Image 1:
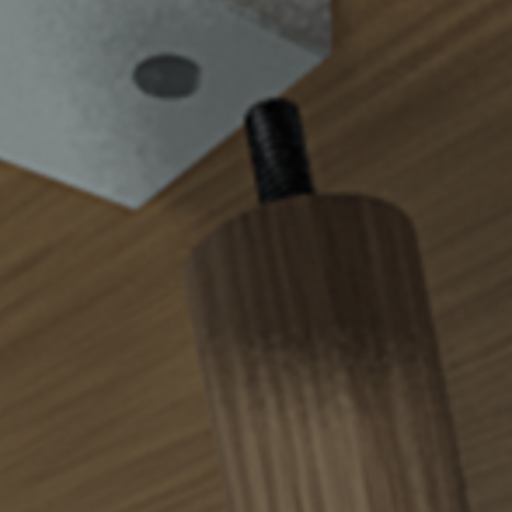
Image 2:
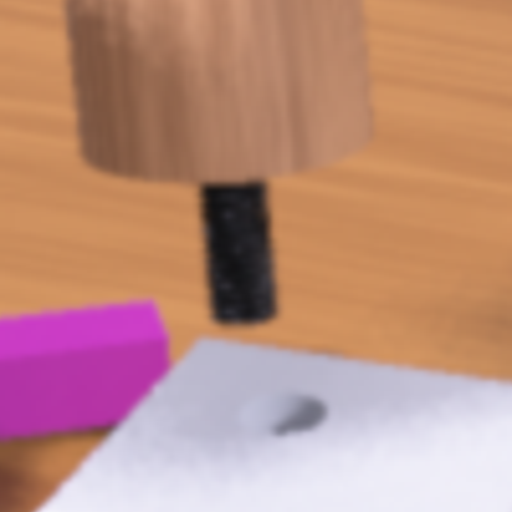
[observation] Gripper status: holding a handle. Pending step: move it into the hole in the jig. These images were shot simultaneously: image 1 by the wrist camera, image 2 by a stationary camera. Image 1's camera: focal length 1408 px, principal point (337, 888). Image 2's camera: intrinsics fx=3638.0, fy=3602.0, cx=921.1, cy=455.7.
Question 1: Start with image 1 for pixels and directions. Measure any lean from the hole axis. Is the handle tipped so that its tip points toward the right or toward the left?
Its tip points toward the left.
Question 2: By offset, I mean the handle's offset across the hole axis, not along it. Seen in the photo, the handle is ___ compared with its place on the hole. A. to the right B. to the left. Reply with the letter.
A
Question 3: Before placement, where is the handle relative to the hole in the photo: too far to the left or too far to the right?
It's too far to the right.
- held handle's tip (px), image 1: (271, 114)
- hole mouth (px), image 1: (168, 77)
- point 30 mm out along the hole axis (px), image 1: (179, 369)
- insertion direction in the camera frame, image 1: [-0.04, -1.00, 0.06]
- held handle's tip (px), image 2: (244, 316)
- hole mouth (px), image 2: (283, 413)
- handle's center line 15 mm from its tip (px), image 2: (228, 144)
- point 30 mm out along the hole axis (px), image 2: (267, 76)
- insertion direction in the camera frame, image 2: [-0.04, 0.87, 0.49]
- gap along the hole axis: 4.1 mm
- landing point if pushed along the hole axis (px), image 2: (247, 360)
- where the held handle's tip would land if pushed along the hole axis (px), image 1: (269, 74)
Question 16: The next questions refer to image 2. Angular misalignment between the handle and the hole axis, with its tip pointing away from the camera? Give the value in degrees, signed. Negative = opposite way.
-8
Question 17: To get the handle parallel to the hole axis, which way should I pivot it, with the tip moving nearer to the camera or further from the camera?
further
